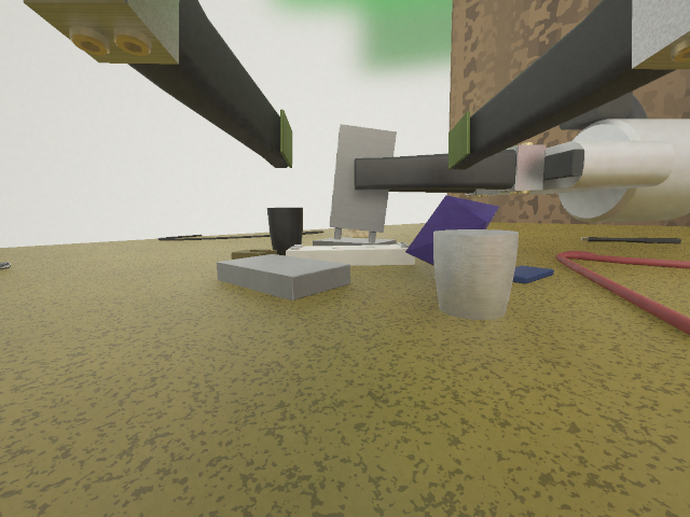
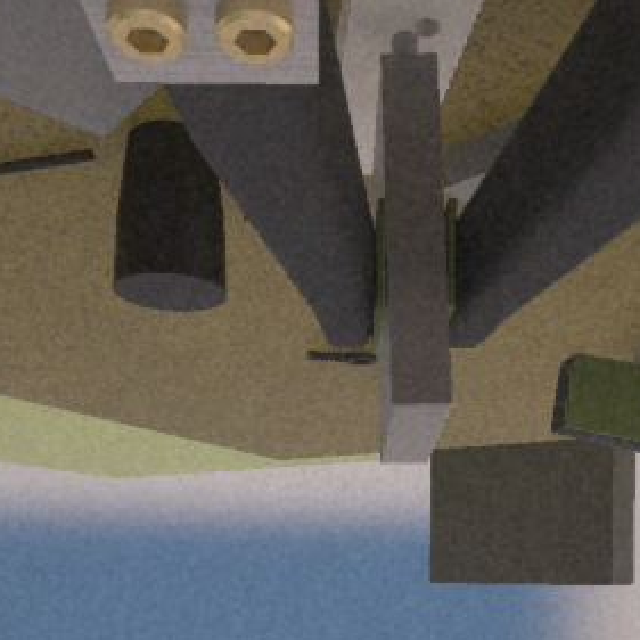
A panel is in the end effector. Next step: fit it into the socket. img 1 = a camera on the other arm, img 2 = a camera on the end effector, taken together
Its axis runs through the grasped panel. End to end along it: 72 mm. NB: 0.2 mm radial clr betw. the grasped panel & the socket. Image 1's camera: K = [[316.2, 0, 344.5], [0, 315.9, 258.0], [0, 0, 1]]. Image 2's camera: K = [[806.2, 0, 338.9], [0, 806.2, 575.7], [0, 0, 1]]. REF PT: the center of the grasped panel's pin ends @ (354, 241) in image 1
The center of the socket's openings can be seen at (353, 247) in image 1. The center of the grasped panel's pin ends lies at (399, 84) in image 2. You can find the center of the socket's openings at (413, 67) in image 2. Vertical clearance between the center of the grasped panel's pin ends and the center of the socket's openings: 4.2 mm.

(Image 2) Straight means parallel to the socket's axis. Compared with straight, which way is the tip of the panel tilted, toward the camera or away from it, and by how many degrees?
Away from the camera, 7°

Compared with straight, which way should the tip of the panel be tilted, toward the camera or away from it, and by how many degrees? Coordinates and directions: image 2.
Toward the camera, 7°

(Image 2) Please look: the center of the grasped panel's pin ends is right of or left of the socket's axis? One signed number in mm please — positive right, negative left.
-3

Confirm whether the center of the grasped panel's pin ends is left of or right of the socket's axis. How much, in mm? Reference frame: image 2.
Left, 3 mm

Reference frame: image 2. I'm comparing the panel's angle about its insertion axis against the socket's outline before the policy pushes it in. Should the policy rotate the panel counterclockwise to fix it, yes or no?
No.

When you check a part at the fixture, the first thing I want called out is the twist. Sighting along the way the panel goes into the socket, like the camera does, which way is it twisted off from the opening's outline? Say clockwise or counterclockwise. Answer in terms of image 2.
counterclockwise

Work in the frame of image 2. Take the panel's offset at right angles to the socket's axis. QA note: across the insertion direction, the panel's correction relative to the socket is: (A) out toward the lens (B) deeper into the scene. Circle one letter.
B

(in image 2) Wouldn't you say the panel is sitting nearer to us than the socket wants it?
Yes

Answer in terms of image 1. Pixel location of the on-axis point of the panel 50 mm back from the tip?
(363, 164)

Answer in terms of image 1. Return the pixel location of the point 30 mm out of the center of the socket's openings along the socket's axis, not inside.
(352, 202)

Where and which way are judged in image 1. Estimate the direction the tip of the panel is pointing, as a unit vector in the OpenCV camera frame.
[-0.11, 0.98, 0.17]

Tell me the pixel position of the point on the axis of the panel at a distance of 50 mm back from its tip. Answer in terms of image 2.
(408, 327)

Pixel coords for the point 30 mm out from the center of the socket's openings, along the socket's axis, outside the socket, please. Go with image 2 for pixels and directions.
(412, 219)

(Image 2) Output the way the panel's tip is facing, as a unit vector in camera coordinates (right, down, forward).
[-0.02, -0.99, 0.13]

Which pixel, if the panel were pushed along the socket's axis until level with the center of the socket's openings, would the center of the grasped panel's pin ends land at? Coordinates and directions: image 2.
(399, 63)

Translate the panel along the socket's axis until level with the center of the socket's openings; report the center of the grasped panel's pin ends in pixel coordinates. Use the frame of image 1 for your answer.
(354, 247)

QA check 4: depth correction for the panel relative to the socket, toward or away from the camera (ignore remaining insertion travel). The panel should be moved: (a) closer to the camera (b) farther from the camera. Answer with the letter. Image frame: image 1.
a

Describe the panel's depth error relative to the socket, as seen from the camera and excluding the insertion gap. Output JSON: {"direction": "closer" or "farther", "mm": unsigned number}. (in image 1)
{"direction": "farther", "mm": 3}
